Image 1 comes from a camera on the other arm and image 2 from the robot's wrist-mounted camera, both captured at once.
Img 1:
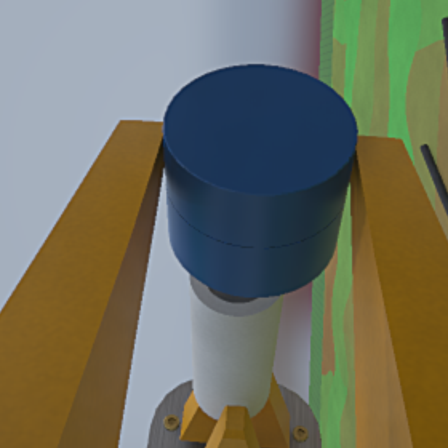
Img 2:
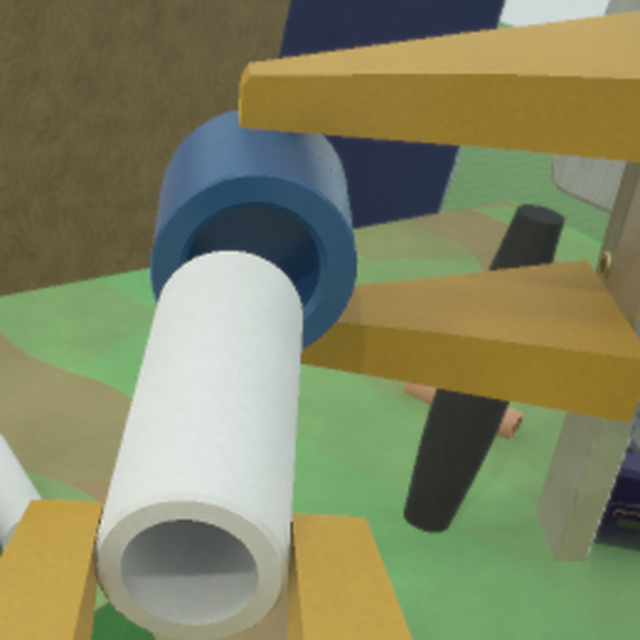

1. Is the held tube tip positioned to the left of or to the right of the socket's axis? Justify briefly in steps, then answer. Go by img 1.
Tip at (237, 273), socket at (252, 228)
Gap along the axis ≈ 17.1 mm
Pushed straight in, it lands at (240, 214)
Its miss has a component of 12.8 px left
Scale that way ≈ 5.87 px/mm
Offset = 12.8 / 5.87 = 2.2 mm
Answer: left
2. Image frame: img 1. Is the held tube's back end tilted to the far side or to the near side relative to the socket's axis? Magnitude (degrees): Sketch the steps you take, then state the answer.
Tip at (237, 273)
30 mm back along its center line: (233, 348)
If it were straight, that would be at (233, 356)
The difference has a component of 7.5 px to the far side
At about 4.07 px/mm, that's 7.5 / 4.07 = 1.8 mm
Its back end leans asin(1.8 / 30) = 3° that way, so its tip points to the near side
Answer: 3° to the far side
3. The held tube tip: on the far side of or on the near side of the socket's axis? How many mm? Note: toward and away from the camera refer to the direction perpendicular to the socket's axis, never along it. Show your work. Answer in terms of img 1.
Img 1: tip at (237, 273), socket at (252, 228)
Img 2: tip at (229, 319), socket at (252, 274)
Let g be the gap along the axis, d the offset away from img 1's camera, and s the offset to the right in img 1
s ≈ -2.2 mm
In img 1 it looks 8.6 mm out along the axis: 0.64 g - 0.77 d - 0.01 s = 8.6
In img 2 it looks -2.9 mm across the axis (right is positive): -1.0 d - 0.09 s = -2.9
Solving: g = 17.1 mm, d = 3.1 mm
Answer: 3.1 mm to the far side
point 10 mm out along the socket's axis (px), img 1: (250, 264)
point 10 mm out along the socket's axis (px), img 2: (252, 309)
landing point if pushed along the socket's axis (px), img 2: (230, 258)
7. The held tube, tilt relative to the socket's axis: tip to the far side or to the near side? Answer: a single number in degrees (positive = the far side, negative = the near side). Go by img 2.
0
